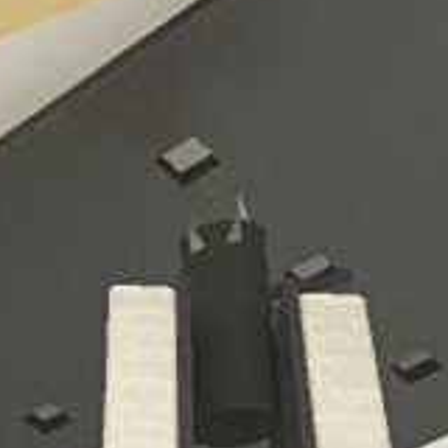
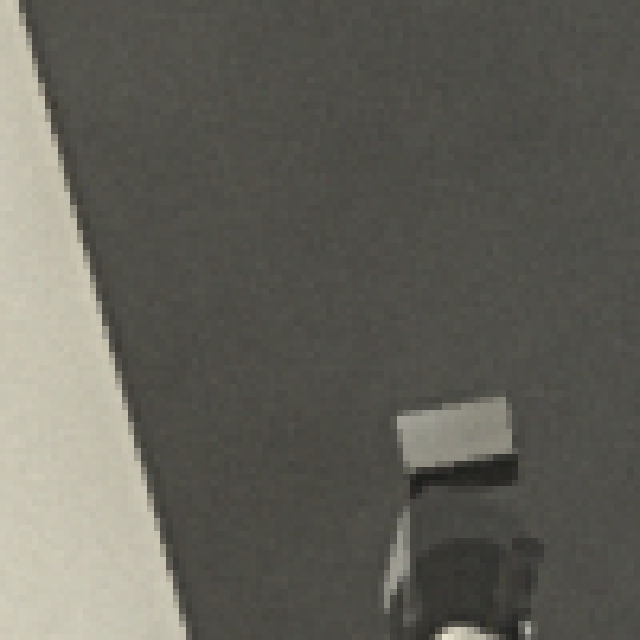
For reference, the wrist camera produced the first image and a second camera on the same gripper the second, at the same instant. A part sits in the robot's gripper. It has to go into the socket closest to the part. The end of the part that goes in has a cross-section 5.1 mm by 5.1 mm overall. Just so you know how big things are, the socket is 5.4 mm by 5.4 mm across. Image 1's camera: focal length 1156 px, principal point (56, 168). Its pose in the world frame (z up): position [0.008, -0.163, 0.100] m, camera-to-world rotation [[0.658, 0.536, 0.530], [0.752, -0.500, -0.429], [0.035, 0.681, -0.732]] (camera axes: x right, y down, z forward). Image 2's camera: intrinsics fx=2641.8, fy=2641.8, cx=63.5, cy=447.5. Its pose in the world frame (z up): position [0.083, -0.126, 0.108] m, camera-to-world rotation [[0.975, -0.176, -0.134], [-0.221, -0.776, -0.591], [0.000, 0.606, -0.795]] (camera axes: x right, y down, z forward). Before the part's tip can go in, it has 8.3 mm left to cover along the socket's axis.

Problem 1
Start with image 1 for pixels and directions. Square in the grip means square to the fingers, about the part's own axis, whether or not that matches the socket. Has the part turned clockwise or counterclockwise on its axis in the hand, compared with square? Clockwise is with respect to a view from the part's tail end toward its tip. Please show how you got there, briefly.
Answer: Across its tip, its midline runs from (209, 197) to (229, 192)
Square in the fingers, that would run from (209, 194) to (229, 195)
So it's rolled about 22° counterclockwise
Answer: Counterclockwise
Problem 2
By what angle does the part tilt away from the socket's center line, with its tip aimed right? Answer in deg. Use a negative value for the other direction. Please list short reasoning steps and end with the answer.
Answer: Tip at (219, 195)
20 mm back along its center line: (228, 346)
If it were straight, that would be at (249, 349)
The difference has a component of 20.7 px left
At about 11.16 px/mm, that's 20.7 / 11.16 = 1.9 mm
Its tail end leans asin(1.9 / 20) = 5° that way, so its tip points right
Answer: 5
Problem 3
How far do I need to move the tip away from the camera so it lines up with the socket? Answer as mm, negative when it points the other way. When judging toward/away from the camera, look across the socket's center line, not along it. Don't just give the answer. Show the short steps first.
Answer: Image 1: tip at (219, 195), socket at (188, 162)
Image 2: tip at (449, 505), socket at (458, 450)
Let g be the gap along the axis, d the offset away from image 1's camera, and s the offset to the right in image 1
s ≈ 2.6 mm
In image 1 it looks 3.9 mm out along the axis: 0.69 g + 0.73 d - 0.01 s = 3.9
In image 2 it looks -0.9 mm across the axis (right is positive): 0.87 d + 0.5 s = -0.9
Solving: g = 8.4 mm, d = -2.5 mm
Answer: 2.5
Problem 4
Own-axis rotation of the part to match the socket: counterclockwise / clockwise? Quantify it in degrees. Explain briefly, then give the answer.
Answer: Across its tip, its midline runs from (209, 197) to (229, 192)
Matched to the socket, that would run from (211, 199) to (227, 190)
So it's rolled about 19° clockwise
Answer: 19° counterclockwise
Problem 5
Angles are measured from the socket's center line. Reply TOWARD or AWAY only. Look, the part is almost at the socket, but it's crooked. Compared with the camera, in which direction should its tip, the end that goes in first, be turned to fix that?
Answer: TOWARD
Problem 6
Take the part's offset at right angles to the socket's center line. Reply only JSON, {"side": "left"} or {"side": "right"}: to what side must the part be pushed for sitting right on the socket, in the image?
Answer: {"side": "left"}
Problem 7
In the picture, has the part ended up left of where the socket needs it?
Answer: No
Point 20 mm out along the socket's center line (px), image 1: (212, 301)
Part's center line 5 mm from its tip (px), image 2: (454, 583)
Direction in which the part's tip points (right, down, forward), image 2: [0.06, -0.66, 0.74]
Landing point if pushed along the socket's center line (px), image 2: (428, 396)
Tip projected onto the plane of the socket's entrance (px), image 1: (208, 141)
